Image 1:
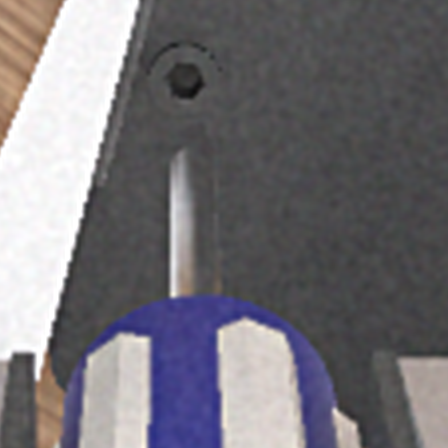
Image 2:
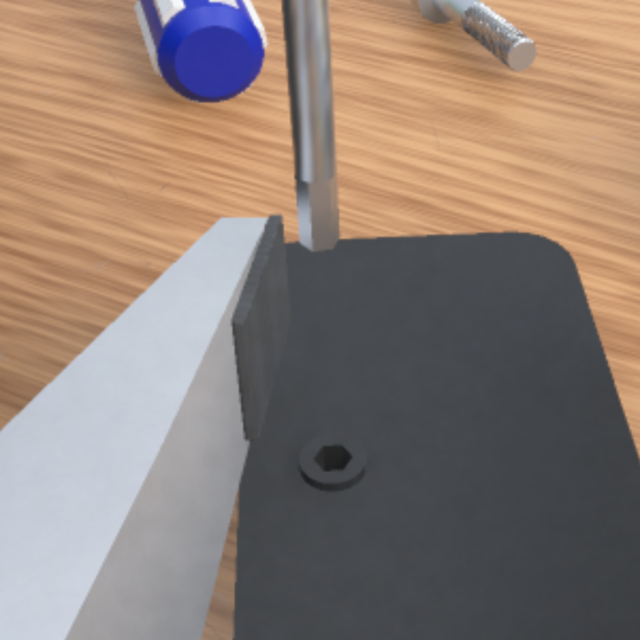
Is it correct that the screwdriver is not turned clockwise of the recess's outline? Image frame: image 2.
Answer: Yes
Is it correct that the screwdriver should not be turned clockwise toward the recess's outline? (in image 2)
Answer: No
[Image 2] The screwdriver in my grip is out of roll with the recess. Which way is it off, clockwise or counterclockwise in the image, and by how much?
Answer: Counterclockwise, by 8°.
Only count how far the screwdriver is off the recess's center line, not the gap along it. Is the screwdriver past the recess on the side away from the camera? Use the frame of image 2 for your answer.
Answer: Yes
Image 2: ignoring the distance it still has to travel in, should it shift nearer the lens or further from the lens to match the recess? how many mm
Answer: nearer the lens, 3.2 mm
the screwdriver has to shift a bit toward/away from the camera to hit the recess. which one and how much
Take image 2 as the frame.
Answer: toward, 3.2 mm
